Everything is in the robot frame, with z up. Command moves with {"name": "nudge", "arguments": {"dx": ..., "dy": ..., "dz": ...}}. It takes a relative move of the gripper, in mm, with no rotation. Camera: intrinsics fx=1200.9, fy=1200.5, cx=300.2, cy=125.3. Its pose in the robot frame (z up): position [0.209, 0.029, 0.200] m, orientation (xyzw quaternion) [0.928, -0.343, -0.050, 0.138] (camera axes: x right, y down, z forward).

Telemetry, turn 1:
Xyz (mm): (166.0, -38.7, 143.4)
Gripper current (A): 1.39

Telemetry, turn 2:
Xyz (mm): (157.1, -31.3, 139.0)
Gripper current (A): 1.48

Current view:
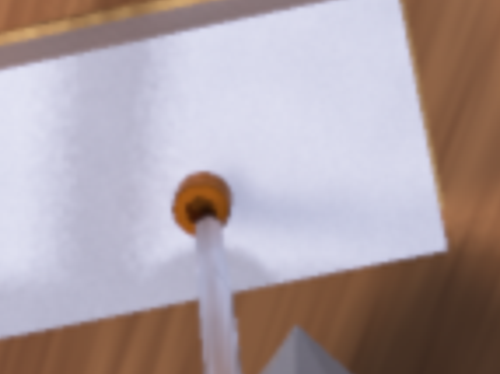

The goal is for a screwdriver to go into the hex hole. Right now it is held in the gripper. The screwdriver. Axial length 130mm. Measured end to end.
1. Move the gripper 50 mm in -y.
{"name": "nudge", "arguments": {"dx": 0.0, "dy": -50.0, "dz": 0.0}}
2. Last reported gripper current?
1.48 A
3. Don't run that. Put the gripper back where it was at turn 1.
{"name": "nudge", "arguments": {"dx": 8.9, "dy": -7.4, "dz": 4.4}}
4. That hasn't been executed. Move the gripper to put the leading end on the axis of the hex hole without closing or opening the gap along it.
{"name": "nudge", "arguments": {"dx": 0.5, "dy": 2.4, "dz": 0.0}}
